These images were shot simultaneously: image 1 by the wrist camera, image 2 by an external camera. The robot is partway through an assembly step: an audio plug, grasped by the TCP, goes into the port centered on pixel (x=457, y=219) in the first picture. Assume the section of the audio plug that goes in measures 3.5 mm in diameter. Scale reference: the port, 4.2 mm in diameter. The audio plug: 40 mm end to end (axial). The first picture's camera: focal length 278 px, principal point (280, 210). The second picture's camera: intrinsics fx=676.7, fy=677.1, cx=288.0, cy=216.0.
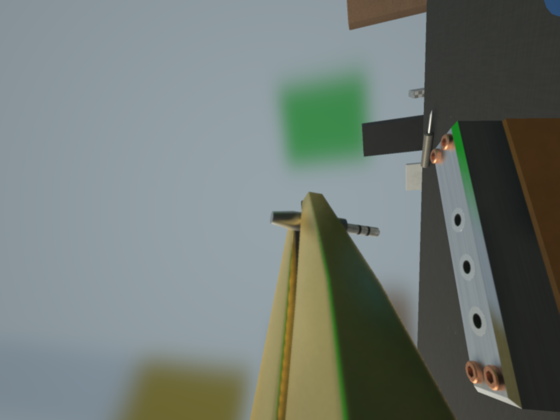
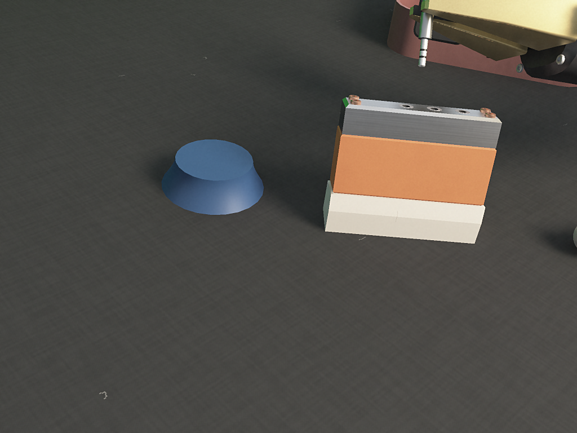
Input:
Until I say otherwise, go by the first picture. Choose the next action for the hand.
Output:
Swing the audio plug's tail end 6° toward the bottom of the picture and 20° to the far side, pivoting on its leading end. Shift the audio plug 0.5 cm toward the top of the picture and 0.9 cm to the near side. Then push it straight in.
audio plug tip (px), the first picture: (377, 232)
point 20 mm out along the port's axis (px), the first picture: (394, 218)
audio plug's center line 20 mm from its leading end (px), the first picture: (327, 225)
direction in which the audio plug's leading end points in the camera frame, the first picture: [0.96, 0.14, 0.24]
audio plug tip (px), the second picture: (421, 66)
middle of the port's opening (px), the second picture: (406, 106)
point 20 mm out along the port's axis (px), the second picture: (412, 68)
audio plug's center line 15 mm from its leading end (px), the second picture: (424, 36)
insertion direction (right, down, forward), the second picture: [-0.11, 0.91, 0.40]
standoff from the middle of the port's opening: 2.3 cm
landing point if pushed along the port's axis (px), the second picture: (413, 111)
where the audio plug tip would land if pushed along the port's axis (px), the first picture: (444, 234)
